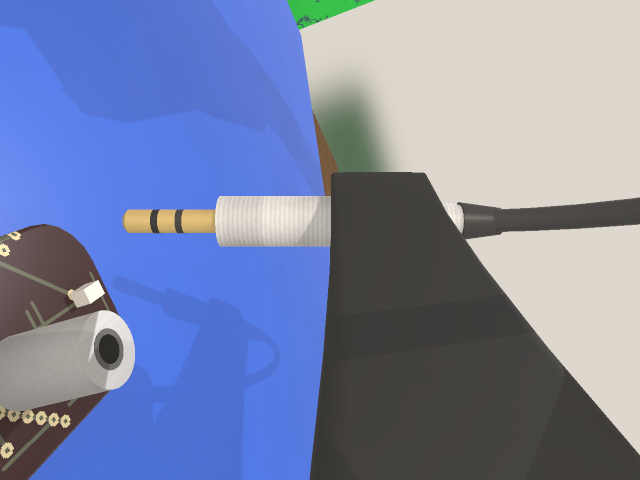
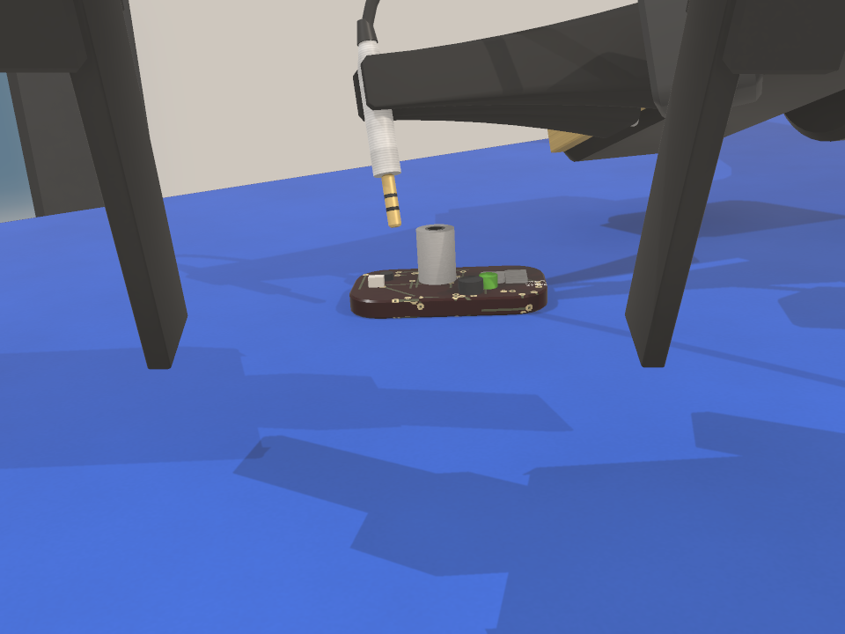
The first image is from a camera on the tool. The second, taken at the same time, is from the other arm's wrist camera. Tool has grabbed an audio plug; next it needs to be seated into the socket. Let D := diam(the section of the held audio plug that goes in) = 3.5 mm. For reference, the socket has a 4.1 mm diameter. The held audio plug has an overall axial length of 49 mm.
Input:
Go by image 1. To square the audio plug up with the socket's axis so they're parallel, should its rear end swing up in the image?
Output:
yes
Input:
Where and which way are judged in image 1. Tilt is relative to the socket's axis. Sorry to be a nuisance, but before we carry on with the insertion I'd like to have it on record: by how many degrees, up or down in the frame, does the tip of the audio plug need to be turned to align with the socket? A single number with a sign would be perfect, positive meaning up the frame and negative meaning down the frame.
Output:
-16°
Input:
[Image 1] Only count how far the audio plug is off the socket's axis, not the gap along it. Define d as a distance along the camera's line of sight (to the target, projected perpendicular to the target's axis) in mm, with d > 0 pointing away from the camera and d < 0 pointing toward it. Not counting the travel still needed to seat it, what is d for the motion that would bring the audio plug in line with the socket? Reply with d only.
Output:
-6.1
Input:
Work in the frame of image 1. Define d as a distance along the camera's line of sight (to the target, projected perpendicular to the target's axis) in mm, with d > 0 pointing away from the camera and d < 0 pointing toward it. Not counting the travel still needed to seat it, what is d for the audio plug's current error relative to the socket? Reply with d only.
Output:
6.1
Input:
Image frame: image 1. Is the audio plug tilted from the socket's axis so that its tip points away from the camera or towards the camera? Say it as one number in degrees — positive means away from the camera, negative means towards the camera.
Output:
-11
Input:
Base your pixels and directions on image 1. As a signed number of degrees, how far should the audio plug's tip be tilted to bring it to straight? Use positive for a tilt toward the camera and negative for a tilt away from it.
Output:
-11°
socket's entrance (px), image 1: (109, 349)
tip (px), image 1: (125, 221)
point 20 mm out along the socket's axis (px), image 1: (241, 314)
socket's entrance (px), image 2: (435, 228)
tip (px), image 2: (395, 227)
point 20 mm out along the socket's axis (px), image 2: (431, 156)
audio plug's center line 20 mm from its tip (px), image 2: (384, 152)
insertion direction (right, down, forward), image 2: [0.05, 0.94, 0.32]
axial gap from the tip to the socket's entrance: 0.0042 m
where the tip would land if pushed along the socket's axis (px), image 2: (396, 242)
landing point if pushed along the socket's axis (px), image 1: (102, 229)
